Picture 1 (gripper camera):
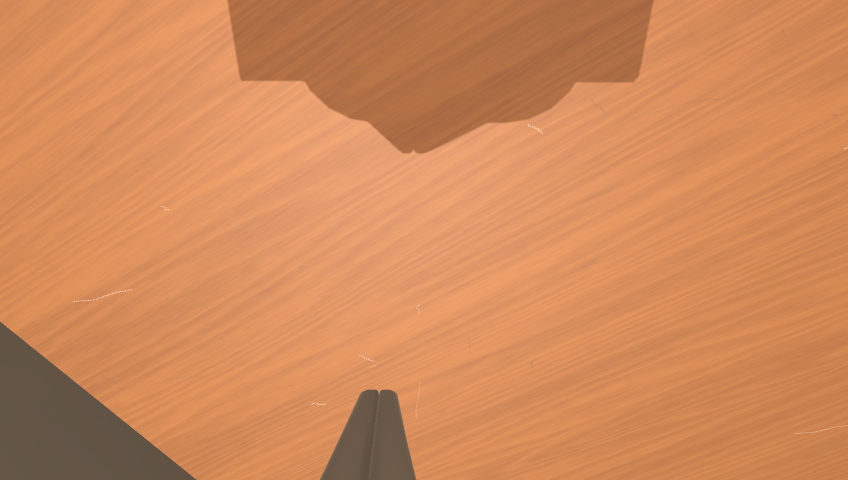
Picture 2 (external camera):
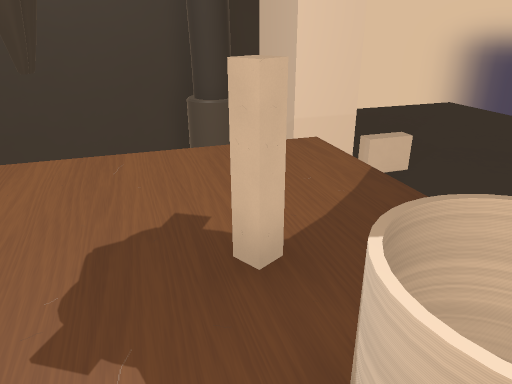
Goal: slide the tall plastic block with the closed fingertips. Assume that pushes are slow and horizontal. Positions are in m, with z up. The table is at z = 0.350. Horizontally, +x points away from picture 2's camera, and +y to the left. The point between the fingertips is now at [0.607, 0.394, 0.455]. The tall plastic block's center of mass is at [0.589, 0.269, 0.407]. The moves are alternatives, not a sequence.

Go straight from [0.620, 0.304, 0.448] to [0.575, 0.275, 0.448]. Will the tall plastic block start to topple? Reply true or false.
true

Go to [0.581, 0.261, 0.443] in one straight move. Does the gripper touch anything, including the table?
Yes

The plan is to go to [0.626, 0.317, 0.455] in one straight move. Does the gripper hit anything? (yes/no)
no
